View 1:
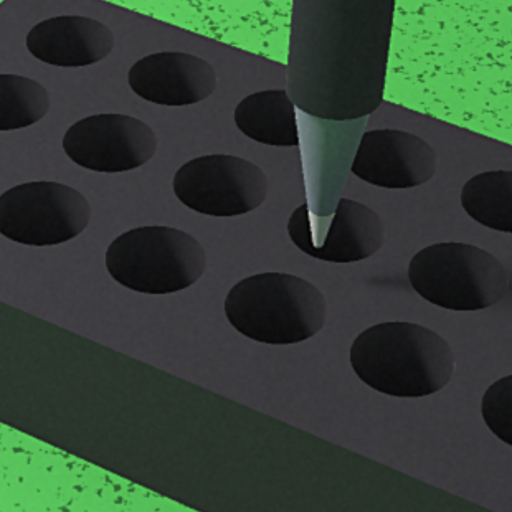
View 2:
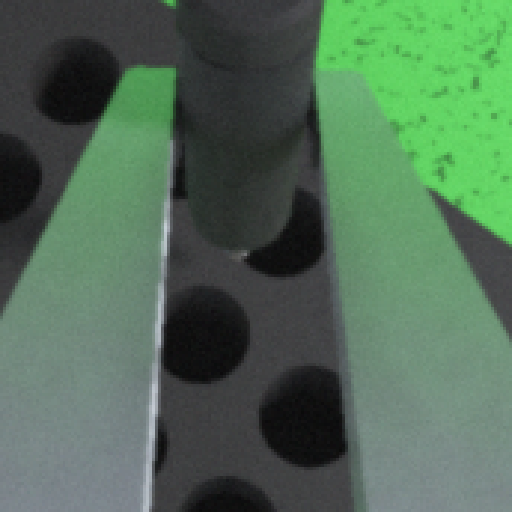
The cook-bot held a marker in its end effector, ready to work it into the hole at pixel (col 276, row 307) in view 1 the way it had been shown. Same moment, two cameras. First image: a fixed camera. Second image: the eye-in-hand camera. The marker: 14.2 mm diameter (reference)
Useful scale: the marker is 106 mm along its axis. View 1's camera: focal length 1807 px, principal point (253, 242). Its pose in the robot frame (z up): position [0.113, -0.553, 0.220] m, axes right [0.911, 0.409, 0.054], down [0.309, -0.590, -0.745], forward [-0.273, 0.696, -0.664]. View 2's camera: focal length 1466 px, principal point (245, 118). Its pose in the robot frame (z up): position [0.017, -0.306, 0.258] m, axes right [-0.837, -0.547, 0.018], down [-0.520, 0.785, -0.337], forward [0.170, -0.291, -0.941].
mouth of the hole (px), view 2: (280, 229)
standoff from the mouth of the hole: 7.0 mm
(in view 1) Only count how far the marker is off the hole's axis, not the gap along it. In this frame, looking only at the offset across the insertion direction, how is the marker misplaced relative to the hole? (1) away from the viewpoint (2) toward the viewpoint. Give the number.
1
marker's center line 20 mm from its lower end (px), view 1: (328, 142)
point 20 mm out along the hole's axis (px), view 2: (286, 194)
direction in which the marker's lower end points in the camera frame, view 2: [-0.02, 0.34, 0.94]
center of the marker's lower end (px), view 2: (236, 255)
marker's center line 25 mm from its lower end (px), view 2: (239, 211)
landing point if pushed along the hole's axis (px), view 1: (314, 277)
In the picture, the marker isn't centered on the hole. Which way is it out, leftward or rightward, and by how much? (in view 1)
Rightward, 5.5 mm
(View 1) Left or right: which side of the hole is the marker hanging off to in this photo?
right
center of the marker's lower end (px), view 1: (318, 244)
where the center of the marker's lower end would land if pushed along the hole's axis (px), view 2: (236, 266)
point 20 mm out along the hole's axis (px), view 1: (284, 209)
